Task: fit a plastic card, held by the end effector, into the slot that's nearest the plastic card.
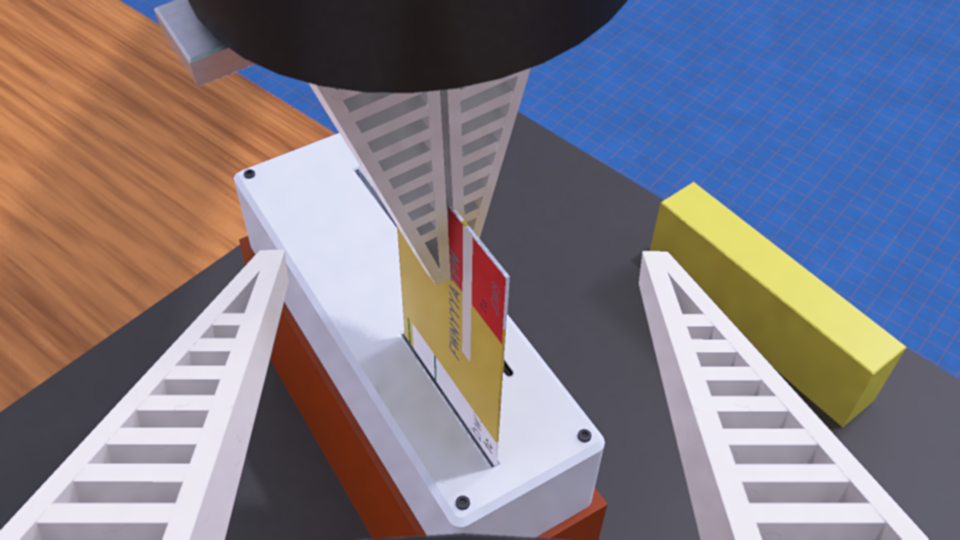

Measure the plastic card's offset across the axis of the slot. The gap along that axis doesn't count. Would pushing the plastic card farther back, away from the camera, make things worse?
No
